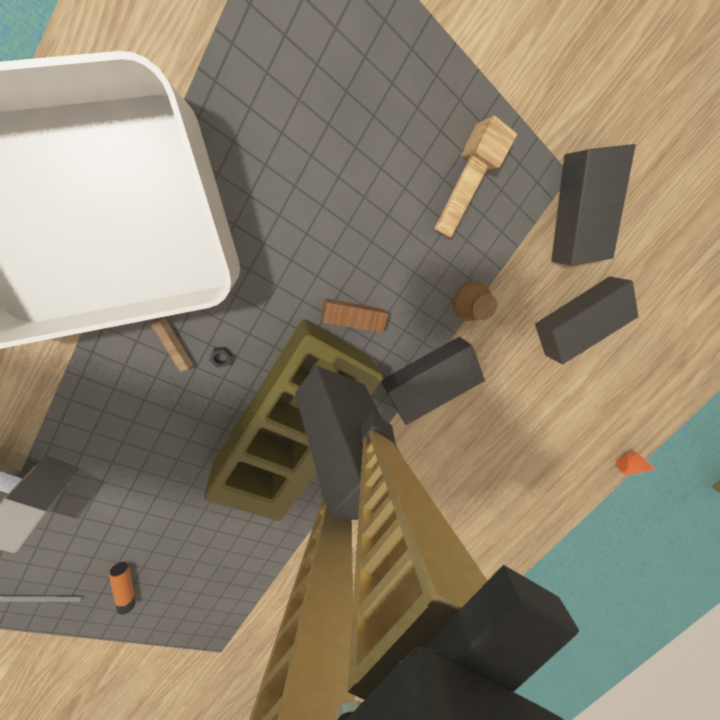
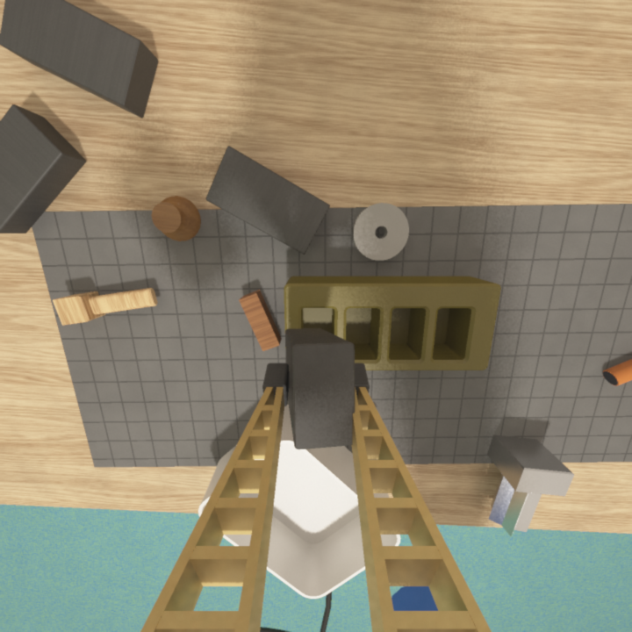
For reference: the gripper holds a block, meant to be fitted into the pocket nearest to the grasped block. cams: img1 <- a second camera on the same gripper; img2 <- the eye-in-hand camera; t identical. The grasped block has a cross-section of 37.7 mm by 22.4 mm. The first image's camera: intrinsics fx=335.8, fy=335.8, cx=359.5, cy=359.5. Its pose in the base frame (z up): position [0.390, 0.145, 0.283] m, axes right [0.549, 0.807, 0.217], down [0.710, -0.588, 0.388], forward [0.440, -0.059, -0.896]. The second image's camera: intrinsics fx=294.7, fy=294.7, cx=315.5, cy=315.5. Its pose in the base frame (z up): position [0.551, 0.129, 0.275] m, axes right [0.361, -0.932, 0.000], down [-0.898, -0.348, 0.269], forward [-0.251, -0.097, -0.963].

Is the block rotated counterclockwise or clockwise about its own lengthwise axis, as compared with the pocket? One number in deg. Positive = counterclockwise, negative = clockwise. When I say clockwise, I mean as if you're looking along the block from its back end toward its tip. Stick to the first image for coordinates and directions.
0
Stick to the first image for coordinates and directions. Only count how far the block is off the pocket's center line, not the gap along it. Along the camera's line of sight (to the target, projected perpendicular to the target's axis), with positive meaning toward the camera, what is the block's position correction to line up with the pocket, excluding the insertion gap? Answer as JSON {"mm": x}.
{"mm": -9.3}
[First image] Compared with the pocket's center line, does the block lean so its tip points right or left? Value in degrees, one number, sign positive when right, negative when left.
-4
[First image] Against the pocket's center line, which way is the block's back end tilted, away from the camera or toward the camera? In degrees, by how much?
Away, 16°
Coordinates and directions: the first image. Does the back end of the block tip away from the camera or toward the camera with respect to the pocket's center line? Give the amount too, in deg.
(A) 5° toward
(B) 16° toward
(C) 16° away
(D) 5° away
C
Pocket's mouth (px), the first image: (324, 381)
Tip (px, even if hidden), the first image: (331, 388)
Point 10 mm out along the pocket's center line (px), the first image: (326, 388)
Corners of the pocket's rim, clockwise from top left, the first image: (308, 354), (356, 379), (338, 406), (290, 382)
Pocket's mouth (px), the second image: (317, 335)
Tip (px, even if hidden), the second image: (304, 359)
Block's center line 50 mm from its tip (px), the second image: (315, 378)
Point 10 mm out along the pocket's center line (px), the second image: (317, 340)
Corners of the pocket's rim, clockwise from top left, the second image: (300, 309), (335, 309), (334, 361), (301, 361)
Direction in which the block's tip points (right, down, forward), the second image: [-0.14, -0.03, 0.99]
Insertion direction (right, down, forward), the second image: [0.00, -0.27, 0.96]
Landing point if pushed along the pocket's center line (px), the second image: (305, 342)
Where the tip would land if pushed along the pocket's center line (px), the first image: (324, 368)
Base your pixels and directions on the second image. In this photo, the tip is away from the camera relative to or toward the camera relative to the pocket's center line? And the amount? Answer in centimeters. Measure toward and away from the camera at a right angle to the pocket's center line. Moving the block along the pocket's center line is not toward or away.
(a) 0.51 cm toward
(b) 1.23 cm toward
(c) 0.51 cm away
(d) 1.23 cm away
c
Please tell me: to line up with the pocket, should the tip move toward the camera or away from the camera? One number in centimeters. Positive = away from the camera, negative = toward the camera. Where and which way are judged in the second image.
-0.51
